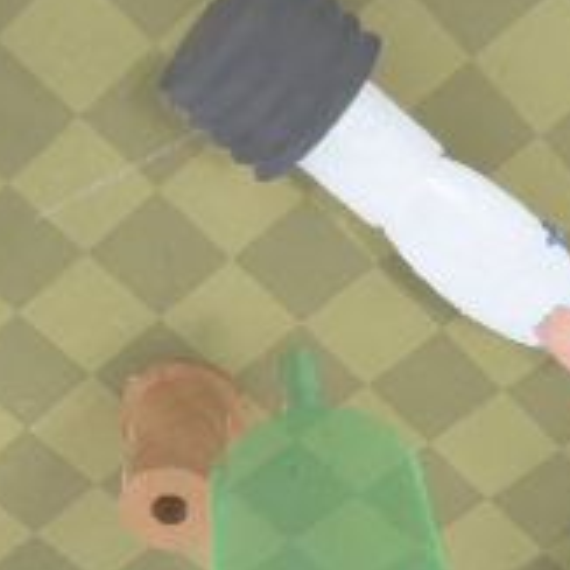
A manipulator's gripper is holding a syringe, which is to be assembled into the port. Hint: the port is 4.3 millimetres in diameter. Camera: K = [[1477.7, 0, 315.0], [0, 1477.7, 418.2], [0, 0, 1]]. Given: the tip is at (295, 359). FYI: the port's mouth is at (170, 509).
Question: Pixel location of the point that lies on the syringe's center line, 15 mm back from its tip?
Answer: (309, 456)
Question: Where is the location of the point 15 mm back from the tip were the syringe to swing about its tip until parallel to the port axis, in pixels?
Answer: (293, 450)
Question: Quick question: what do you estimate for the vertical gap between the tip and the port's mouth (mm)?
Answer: 8.9
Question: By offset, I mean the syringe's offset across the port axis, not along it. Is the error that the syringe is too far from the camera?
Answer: No
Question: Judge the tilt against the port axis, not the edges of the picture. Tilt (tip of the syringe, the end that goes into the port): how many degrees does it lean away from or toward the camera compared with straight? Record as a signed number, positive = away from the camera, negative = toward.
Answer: -2.0°
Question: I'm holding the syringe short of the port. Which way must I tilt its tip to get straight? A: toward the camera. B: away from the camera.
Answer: B
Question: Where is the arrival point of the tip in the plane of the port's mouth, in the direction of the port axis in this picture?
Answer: (296, 312)
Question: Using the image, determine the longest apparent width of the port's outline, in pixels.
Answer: 39
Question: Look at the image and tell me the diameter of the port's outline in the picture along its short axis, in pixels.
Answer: 30
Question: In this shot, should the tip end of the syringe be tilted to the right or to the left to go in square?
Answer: It should be tilted to the right.
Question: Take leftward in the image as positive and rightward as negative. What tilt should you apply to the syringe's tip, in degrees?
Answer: -5.7°
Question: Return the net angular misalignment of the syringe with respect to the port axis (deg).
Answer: 6.0
